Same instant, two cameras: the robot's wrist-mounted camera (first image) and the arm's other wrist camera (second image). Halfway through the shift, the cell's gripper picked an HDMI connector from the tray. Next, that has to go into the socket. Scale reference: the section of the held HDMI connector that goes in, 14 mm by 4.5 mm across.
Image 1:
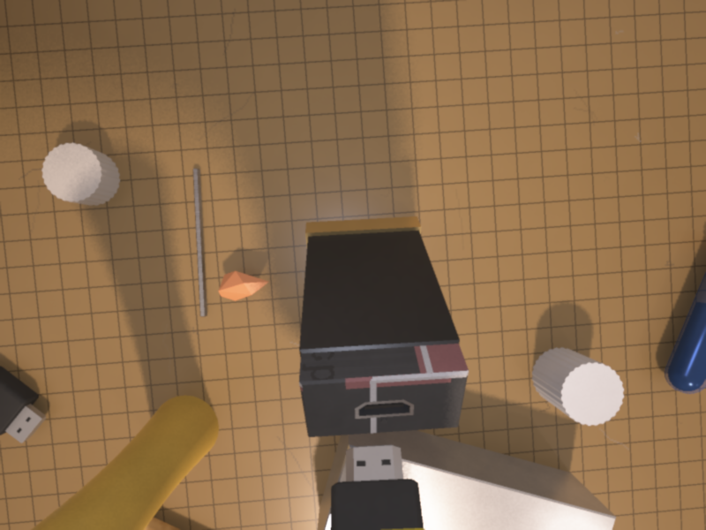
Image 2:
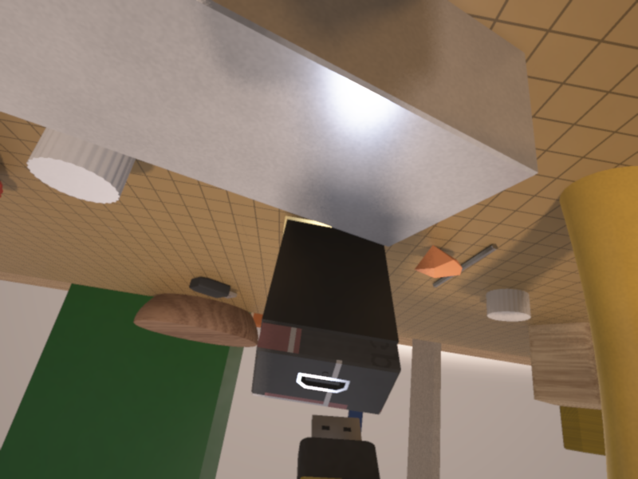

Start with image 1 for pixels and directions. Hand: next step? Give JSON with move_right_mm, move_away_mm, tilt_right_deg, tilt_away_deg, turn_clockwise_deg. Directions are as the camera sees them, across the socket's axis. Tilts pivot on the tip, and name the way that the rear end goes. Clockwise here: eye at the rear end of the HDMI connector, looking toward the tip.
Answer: {"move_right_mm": 4.3, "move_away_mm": 0.3, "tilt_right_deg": 3, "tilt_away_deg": -9, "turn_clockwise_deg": 3}
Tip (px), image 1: (373, 449)
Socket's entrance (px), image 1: (384, 408)
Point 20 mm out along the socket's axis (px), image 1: (394, 479)
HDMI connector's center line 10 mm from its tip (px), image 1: (375, 491)
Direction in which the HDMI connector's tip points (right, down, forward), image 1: [-0.02, -0.69, 0.73]
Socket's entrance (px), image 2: (322, 383)
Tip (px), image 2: (334, 420)
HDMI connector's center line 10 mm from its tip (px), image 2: (336, 453)
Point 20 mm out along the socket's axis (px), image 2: (318, 446)
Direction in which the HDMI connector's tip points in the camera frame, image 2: [-0.01, -0.44, 0.90]
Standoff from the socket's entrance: 0.0118 m
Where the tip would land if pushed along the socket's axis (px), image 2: (335, 385)
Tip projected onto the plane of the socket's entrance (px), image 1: (369, 409)

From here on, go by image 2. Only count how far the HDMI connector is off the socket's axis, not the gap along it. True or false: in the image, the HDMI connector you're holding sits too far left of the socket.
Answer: False

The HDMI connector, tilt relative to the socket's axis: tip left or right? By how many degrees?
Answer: 4° left

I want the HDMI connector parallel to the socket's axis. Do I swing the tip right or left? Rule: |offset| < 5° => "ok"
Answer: ok
